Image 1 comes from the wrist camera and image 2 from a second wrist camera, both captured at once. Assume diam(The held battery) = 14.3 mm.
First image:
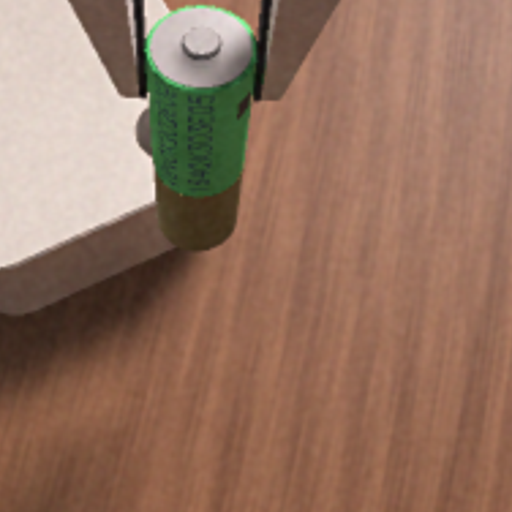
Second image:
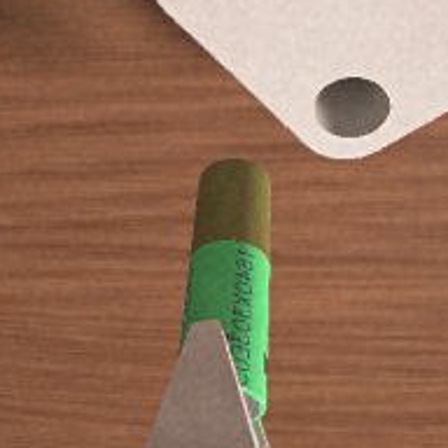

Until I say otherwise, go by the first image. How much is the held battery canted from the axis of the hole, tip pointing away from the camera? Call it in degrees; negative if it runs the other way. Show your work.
If it were straight, the held battery would be seen about 26° from end-on
It's seen about 26° from end-on
Its rear end leans 26 - 26 = 0°
Answer: 0
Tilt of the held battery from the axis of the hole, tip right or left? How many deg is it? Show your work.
Tip at (197, 215)
50 mm back along its center line: (201, 46)
If it were straight, that would be at (201, 46)
The difference has a component of 0.0 px left
At about 7.96 px/mm, that's 0.0 / 7.96 = 0.0 mm
Its rear end leans asin(0.0 / 50) = 0° that way
Answer: 0°
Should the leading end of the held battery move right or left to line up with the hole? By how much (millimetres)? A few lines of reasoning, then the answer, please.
Tip at (197, 215), hole at (173, 130)
Gap along the axis ≈ 11.4 mm
Pushed straight in, it lands at (196, 241)
Its miss has a component of 22.7 px right
Scale that way ≈ 5.1 px/mm
Offset = 22.7 / 5.1 = 4.5 mm
Answer: left, 4.5 mm
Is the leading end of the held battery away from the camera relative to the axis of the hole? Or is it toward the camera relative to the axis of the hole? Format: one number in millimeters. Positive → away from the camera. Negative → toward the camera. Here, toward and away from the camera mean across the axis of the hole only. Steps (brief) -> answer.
The first image: tip at (197, 215), hole at (173, 130)
The second image: tip at (234, 183), hole at (352, 108)
Let g be the gap along the axis, d the offset away from the first image's camera, and s the offset to the right in the first image
s ≈ 4.5 mm
In the first image it looks -15.5 mm out along the axis: 0.52 g + 0.85 d - 0.02 s = -15.5
In the second image it looks 12.0 mm out along the axis: 0.62 g - 0.06 d + 0.78 s = 12.0
Solving: g = 11.3 mm, d = -25.0 mm
Answer: -25.0
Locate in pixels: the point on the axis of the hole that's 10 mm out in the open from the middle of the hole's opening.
(172, 103)
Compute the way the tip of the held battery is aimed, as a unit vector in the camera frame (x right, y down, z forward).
[0.01, 0.24, 0.97]
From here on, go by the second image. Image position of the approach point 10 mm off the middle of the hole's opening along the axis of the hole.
(355, 140)
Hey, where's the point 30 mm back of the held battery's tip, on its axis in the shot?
(226, 305)
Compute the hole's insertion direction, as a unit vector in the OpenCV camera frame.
[0.06, -0.72, 0.69]
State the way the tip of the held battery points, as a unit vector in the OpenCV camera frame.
[0.06, -0.72, 0.69]
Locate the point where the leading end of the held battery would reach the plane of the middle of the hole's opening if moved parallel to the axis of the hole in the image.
(237, 146)
